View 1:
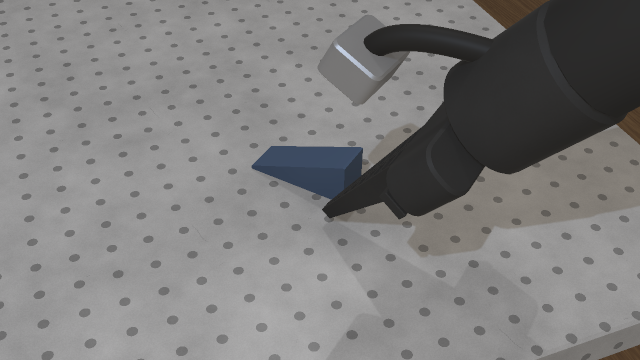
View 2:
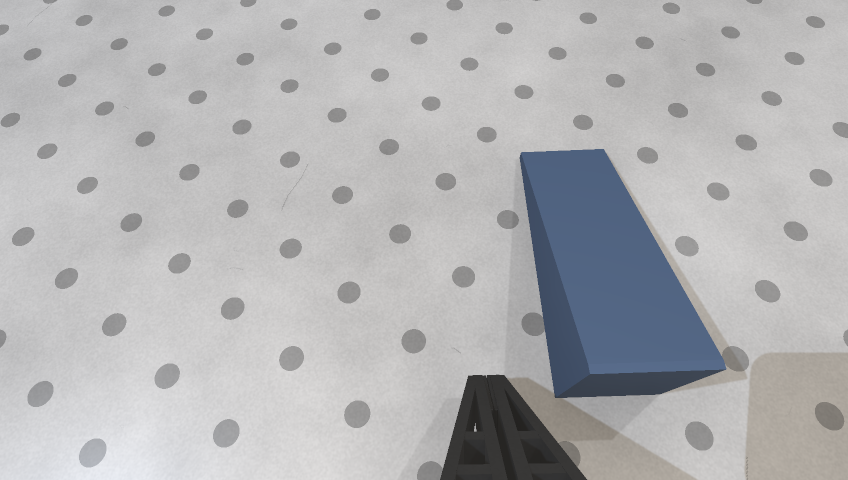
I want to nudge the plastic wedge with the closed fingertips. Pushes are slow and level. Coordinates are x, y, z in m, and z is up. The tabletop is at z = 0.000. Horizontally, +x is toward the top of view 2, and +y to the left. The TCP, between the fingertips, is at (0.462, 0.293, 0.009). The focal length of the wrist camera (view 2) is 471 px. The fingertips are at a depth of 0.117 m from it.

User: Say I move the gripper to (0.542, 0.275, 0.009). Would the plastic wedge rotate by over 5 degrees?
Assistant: No.
